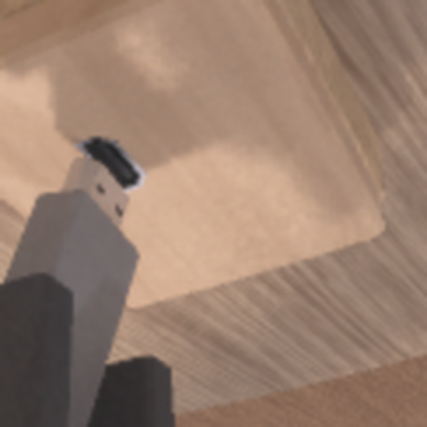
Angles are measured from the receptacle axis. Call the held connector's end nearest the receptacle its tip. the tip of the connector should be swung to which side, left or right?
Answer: left
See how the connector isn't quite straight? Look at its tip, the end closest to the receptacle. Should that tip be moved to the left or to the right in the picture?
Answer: Left
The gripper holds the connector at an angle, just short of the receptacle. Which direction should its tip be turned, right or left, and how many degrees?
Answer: Left, 15.5 degrees
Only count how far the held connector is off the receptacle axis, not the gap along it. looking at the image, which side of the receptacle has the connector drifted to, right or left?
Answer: left
